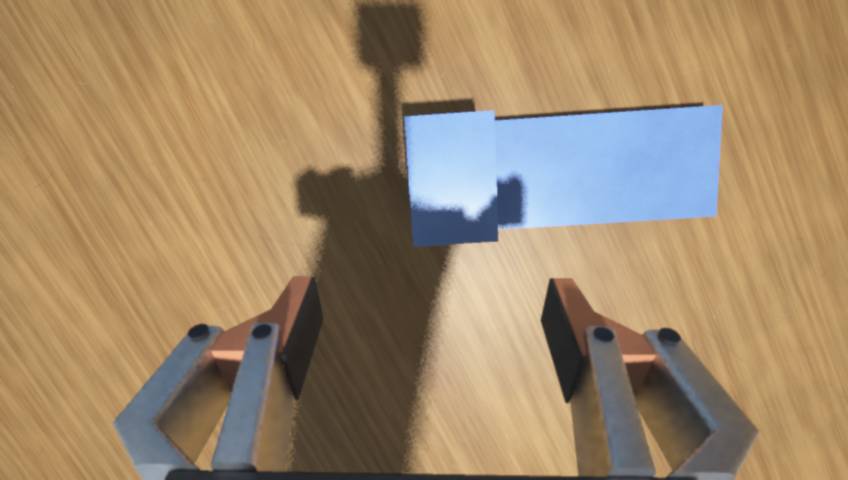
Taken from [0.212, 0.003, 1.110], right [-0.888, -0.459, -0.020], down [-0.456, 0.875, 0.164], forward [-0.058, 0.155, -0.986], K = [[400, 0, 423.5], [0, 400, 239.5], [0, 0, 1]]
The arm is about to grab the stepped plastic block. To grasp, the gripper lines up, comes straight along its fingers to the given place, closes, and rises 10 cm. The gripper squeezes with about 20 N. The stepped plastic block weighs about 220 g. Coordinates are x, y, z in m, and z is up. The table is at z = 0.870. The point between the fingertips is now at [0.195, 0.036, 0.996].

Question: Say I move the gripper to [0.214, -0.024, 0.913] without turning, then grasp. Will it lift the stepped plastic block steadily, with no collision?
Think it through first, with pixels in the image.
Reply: Open fingertips: [383, 120] and [524, 120]
Their height above the table: 0.043 m
Way in: clear.
The fingers overlap it by 0.016 m from their tips.
Width at the pads: 0.040 m
Once gripped, the pads press on it head-on.
Weight: about 220 g
Center of mass: [521, 174]
The pads can hold that.
Answer: Yes
